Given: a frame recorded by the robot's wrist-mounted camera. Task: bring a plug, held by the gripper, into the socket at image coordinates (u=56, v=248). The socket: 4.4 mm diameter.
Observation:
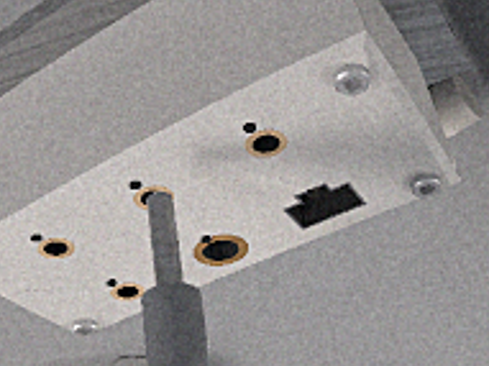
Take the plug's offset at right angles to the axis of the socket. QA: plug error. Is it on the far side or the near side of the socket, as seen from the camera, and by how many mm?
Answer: Near side, 23 mm
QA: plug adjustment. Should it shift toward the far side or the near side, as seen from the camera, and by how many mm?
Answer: Far side, 23 mm
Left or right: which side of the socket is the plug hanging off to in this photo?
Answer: right
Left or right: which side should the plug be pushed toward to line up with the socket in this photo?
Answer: left
